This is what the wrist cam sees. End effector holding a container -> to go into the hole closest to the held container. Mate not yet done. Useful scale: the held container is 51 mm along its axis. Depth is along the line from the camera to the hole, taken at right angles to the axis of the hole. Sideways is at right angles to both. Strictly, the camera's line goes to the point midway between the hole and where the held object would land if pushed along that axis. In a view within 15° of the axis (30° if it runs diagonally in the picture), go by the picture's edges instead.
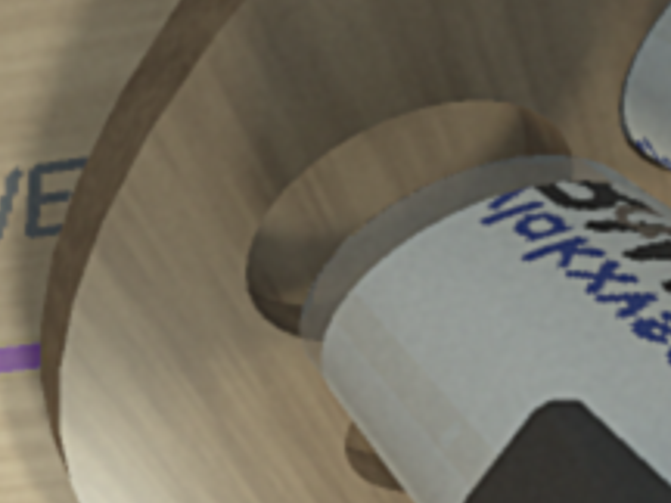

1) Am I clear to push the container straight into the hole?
Yes. It's lined up and straight, so slide it straight in.
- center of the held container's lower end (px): (449, 271)
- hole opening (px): (402, 233)
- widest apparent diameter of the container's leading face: 305 px
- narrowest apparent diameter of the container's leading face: 165 px
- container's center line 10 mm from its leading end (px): (525, 346)
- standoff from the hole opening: 6.3 mm
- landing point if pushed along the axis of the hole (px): (407, 231)
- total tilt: 0°
